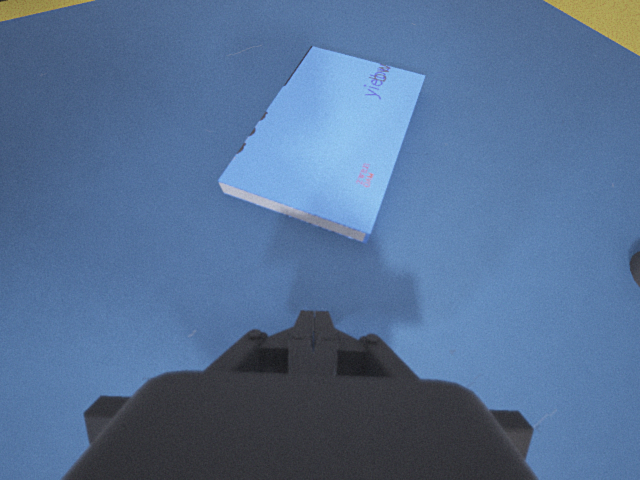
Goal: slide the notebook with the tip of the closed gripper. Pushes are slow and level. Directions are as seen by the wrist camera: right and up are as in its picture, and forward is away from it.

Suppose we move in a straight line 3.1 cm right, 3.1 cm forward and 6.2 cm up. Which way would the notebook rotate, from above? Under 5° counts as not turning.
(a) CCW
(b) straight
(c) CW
a
